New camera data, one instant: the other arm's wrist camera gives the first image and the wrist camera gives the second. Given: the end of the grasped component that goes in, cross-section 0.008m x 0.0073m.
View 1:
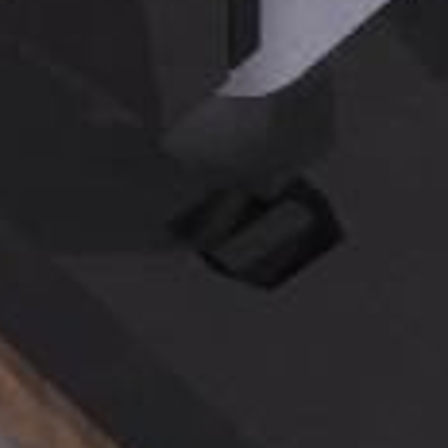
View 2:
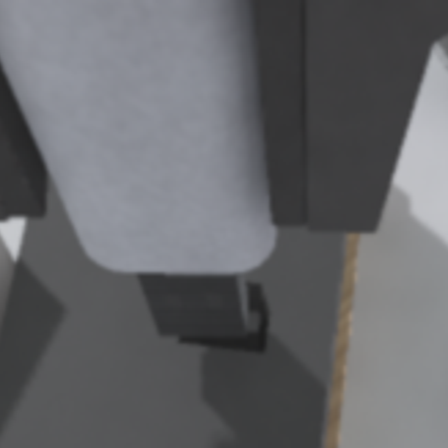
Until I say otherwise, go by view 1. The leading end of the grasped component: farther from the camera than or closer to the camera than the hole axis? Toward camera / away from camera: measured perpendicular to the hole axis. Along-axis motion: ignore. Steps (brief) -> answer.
View 1: bottom at [254, 143], hole at [262, 226]
View 2: bottom at [204, 304], hole at [226, 313]
Let g be the gap along the axis, d the offset away from view 1's camera, and s the offset to the right in view 1
s ≈ -0.5 mm
In view 1 it looks 4.8 mm out along the axis: 0.65 g + 0.76 d = 4.8
In view 2 it looks 1.1 mm out along the axis: 0.57 g - 0.44 d + 0.7 s = 1.1
Solving: g = 4.5 mm, d = 2.5 mm
So: farther
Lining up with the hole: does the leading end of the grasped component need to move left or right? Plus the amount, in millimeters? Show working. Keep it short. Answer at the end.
Bottom at [254, 143], hole at [262, 226]
Gap along the axis ≈ 4.4 mm
Pushed straight in, it lands at [254, 193]
Its miss has a component of 7.7 px left
Scale that way ≈ 16.96 px/mm
Offset = 7.7 / 16.96 = 0.5 mm
So: 0.5 mm right
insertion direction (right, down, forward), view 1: [0.04, 0.54, 0.84]
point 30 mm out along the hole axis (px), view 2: [174, 27]
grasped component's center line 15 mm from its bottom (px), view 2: [173, 181]
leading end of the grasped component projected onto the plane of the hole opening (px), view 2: [210, 331]
